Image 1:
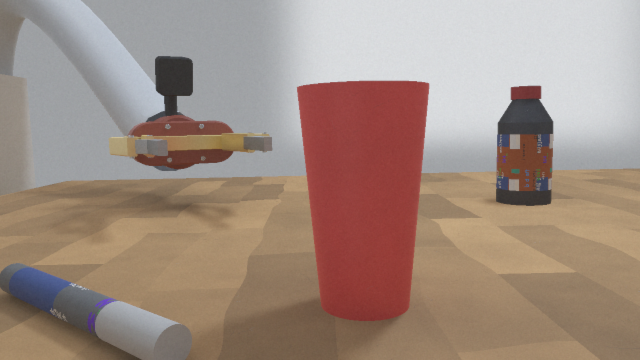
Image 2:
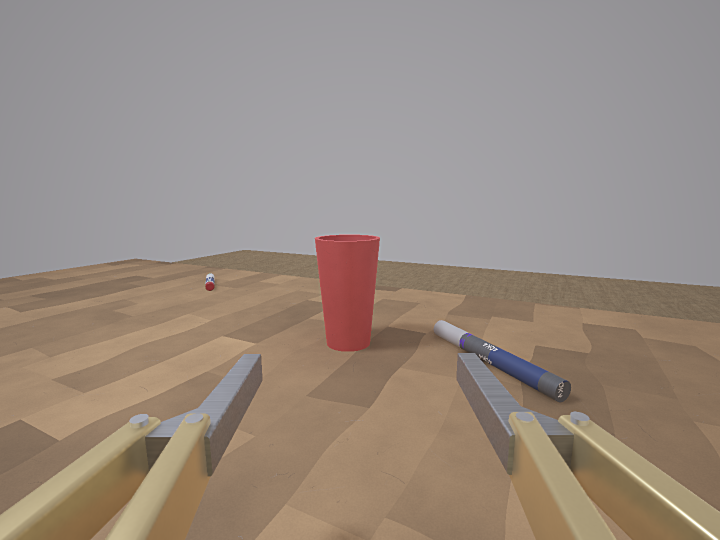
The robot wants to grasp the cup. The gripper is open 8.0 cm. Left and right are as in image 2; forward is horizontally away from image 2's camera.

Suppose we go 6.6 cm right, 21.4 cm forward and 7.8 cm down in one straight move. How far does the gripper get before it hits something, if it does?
About 12.7 cm
